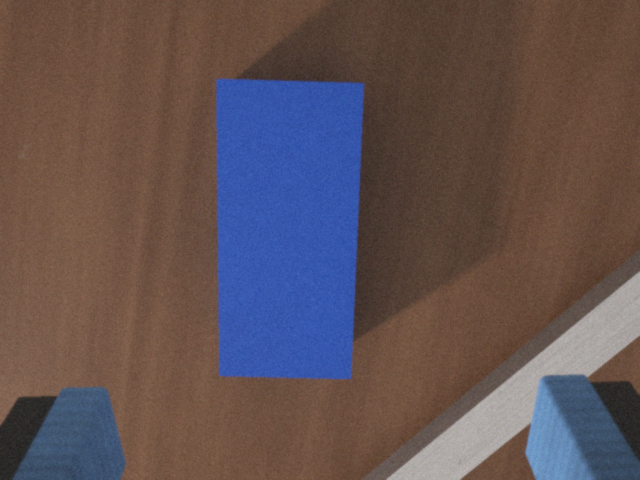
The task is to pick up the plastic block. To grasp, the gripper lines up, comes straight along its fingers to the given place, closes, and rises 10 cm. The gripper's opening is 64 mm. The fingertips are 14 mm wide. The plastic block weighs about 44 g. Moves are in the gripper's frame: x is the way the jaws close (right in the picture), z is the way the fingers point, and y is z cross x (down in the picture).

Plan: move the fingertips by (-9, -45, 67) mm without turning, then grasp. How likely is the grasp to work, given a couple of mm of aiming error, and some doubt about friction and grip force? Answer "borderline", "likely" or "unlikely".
borderline

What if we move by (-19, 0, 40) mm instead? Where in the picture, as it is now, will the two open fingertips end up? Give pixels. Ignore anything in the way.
(82, 289) and (381, 282)

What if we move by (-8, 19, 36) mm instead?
(144, 369) and (430, 362)

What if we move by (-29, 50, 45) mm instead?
(90, 440) and (334, 434)
